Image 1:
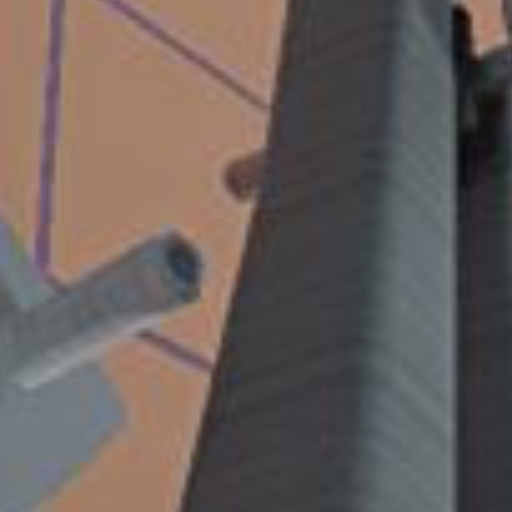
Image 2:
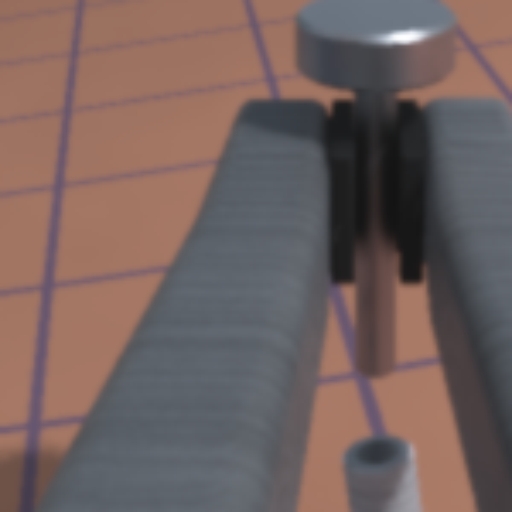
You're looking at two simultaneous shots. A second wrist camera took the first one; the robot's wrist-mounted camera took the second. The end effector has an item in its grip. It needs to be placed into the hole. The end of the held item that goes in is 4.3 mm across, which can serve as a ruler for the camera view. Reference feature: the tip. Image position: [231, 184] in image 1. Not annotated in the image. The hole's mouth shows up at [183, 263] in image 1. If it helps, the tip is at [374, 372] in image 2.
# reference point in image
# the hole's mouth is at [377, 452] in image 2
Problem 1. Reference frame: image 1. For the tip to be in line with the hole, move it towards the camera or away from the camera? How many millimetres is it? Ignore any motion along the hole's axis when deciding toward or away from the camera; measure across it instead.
6.6 mm towards

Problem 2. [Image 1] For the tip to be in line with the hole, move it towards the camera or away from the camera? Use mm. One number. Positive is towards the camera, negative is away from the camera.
6.6

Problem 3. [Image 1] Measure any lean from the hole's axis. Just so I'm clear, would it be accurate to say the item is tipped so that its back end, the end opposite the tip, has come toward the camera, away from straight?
No

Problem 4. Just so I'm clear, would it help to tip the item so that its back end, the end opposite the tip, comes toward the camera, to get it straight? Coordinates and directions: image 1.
Yes

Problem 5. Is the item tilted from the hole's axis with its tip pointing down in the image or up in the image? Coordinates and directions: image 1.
Up

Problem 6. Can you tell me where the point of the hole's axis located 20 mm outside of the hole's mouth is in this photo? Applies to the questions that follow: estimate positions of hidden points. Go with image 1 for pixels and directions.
[343, 176]

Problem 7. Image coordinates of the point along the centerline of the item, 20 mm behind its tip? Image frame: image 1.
[404, 111]

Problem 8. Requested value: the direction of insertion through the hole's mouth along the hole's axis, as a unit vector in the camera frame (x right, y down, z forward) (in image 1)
[-0.79, 0.46, 0.40]

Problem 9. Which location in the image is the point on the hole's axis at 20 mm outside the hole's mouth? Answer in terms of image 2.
[354, 283]

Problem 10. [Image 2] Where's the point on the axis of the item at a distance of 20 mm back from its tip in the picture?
[375, 203]

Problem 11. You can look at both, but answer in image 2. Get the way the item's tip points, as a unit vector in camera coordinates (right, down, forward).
[0.00, 0.96, 0.28]

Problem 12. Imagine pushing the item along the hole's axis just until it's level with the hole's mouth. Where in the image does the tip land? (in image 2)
[380, 412]

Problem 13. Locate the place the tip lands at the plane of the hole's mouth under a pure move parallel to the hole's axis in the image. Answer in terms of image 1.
[193, 206]
